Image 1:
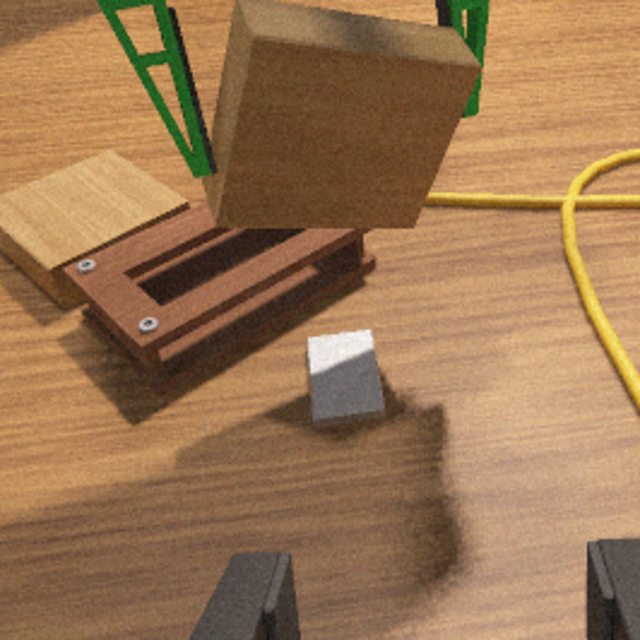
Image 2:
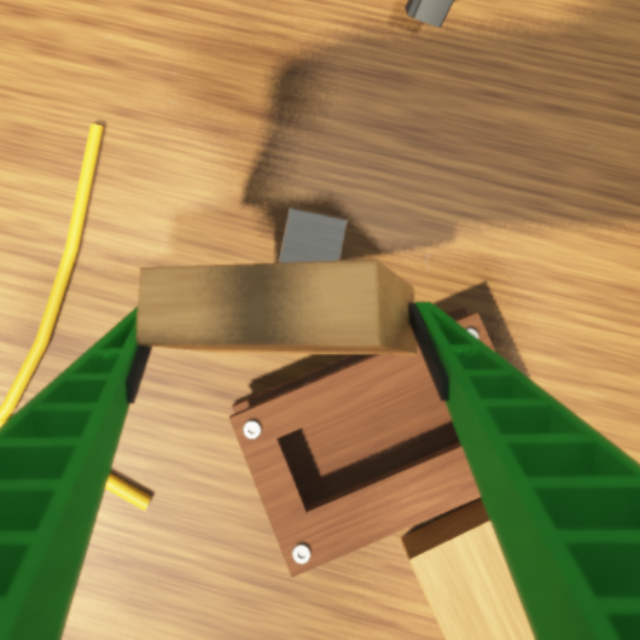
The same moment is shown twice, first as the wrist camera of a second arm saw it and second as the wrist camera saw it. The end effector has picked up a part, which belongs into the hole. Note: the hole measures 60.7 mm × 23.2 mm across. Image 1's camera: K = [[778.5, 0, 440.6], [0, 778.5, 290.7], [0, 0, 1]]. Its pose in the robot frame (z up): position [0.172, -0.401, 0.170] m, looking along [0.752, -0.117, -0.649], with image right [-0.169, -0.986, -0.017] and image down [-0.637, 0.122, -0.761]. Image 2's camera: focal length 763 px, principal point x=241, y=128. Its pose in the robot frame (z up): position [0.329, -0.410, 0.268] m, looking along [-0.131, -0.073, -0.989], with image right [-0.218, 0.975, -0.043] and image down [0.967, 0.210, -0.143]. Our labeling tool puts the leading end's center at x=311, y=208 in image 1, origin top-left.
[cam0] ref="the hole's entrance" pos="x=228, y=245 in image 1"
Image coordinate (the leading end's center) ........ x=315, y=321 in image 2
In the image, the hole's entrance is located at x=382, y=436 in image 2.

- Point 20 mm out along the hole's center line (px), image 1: x=215, y=192
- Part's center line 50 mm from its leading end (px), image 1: x=363, y=39
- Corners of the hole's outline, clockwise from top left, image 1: x=122, y=272, x=283, y=193, x=325, y=220, x=161, y=307
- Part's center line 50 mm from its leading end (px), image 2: x=253, y=304
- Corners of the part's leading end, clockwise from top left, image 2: x=225, y=293, x=412, y=289, x=415, y=352, x=224, y=351
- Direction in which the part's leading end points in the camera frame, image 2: [0.35, 0.30, 0.89]
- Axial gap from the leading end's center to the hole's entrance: 0.0320 m
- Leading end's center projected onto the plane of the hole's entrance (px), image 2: x=310, y=310
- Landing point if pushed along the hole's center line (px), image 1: x=325, y=298

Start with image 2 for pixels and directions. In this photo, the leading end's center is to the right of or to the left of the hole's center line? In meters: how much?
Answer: Left, 0.0216 m

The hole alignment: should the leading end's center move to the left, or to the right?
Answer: Right

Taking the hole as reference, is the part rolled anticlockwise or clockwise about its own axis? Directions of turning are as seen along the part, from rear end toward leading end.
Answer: Clockwise

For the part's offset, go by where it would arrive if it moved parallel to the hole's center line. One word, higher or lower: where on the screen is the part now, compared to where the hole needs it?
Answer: higher

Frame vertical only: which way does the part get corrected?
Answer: Toward the bottom

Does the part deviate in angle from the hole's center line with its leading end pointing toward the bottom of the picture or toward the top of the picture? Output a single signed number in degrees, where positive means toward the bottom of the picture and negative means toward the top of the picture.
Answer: +10

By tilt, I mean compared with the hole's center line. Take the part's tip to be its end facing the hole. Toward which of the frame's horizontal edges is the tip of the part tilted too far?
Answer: Toward the bottom edge

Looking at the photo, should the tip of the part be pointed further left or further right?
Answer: It should be pointed further left.
